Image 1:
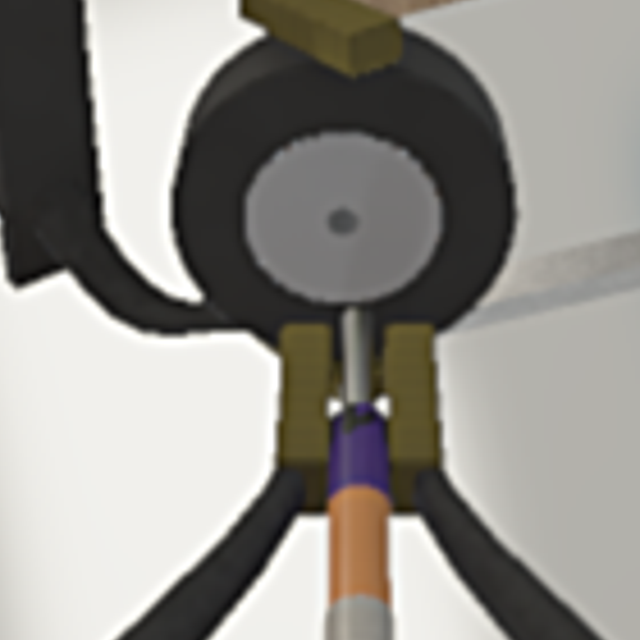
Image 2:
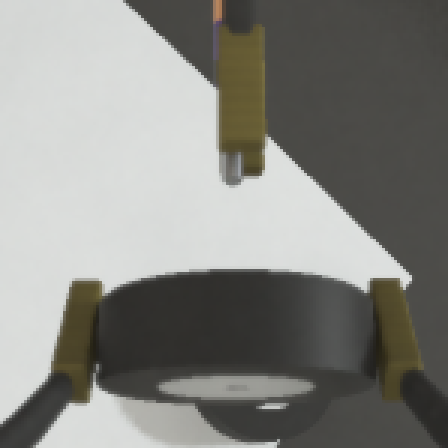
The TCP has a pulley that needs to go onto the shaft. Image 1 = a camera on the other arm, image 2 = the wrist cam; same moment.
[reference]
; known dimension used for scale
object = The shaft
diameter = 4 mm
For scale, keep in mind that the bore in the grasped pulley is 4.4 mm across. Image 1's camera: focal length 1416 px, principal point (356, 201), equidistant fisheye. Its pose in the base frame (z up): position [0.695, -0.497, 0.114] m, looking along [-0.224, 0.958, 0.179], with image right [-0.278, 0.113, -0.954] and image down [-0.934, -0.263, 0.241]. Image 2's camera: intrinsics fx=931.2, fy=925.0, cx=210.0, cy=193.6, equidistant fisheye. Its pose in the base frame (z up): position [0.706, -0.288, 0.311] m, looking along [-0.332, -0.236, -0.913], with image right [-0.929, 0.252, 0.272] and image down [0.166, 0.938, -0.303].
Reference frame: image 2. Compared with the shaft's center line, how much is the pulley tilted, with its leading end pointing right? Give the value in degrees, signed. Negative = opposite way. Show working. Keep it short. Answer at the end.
Leading end at (235, 304)
10 mm back along its center line: (236, 357)
If it were straight, that would be at (236, 357)
The difference has a component of 0.0 px right
At about 5.57 px/mm, that's 0.0 / 5.57 = 0.0 mm
Its tail end leans asin(0.0 / 10) = 0° that way
Answer: 0

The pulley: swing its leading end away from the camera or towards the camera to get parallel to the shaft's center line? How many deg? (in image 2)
0 deg

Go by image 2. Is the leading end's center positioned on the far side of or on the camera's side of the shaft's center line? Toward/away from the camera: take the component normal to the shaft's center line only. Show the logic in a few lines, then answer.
Image 2: leading end at (235, 304), shaft at (231, 184)
Image 1: leading end at (342, 221), shaft at (358, 317)
Let g be the gap along the axis, d the offset away from image 2's camera, and s the offset to the right in image 2
s ≈ 0.6 mm
In image 2 it looks 22.1 mm out along the axis: 0.93 g + 0.36 d = 22.1
In image 1 it looks -2.2 mm across the axis (right is positive): 1.0 d = -2.2
Solving: g = 24.6 mm, d = -2.2 mm
Answer: camera's side
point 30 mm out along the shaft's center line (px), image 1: (358, 198)
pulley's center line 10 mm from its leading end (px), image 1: (343, 187)
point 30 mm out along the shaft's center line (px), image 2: (232, 336)
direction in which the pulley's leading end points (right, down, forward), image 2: [0.00, -0.94, 0.35]
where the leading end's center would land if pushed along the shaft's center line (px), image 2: (234, 179)
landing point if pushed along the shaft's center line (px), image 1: (341, 321)
